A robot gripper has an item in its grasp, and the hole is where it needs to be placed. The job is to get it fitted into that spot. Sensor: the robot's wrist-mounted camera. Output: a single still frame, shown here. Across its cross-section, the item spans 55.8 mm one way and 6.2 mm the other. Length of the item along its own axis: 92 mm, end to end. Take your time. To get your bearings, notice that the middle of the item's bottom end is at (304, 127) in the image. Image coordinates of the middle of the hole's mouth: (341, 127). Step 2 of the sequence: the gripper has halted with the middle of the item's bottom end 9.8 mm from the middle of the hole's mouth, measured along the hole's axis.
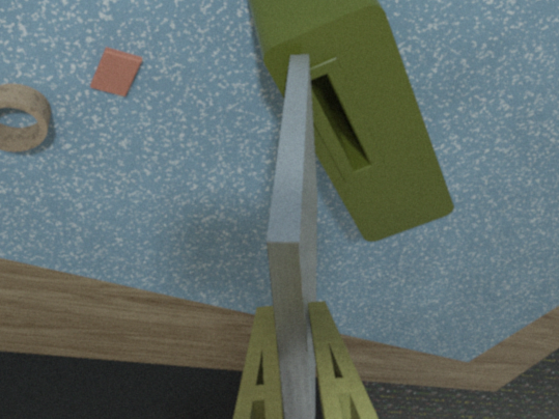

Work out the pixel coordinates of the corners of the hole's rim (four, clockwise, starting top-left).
(308, 82), (326, 74), (370, 166), (354, 172)

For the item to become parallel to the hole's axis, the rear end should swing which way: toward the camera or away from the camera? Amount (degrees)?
away, 19°

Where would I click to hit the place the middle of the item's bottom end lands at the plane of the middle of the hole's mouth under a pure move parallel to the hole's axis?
(298, 108)

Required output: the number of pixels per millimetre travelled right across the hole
2.6

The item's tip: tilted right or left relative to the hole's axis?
right

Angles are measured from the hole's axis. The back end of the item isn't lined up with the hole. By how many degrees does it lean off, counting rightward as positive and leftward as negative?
-9°

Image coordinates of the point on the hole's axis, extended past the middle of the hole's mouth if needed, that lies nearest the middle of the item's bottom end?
(348, 146)

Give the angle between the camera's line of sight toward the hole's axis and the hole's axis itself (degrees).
48°

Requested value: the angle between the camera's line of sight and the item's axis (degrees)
30°

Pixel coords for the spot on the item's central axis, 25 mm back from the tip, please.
(302, 166)

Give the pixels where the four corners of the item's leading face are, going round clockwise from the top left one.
(290, 54), (309, 54), (317, 192), (300, 192)

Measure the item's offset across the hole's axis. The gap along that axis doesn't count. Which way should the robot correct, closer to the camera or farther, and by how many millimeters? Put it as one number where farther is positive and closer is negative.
+17.1 mm

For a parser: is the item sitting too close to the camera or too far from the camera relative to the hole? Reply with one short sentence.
It is too close to the camera.

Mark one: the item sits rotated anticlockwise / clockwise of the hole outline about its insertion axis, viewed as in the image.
clockwise

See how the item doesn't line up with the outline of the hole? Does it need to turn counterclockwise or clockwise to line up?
counterclockwise

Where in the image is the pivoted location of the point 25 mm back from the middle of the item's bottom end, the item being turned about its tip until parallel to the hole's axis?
(321, 182)

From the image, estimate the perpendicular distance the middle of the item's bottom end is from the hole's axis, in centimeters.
2.14 cm
